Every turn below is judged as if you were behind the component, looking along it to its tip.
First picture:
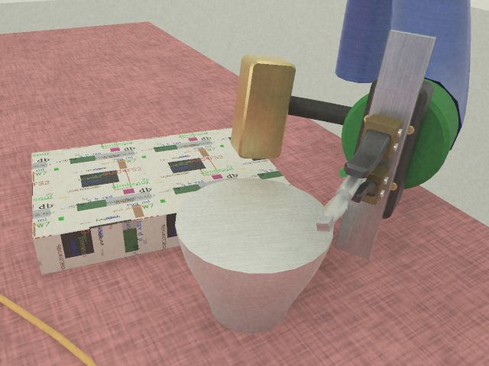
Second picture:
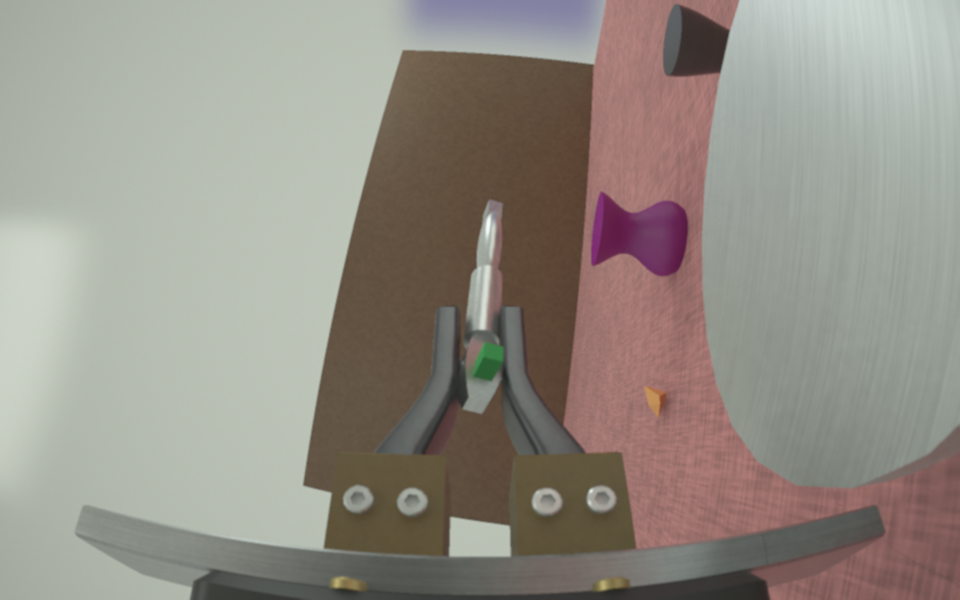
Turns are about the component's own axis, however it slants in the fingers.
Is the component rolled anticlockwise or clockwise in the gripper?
Clockwise

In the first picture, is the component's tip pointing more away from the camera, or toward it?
Toward

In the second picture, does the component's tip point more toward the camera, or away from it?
Away

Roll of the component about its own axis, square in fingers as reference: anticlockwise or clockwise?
Clockwise
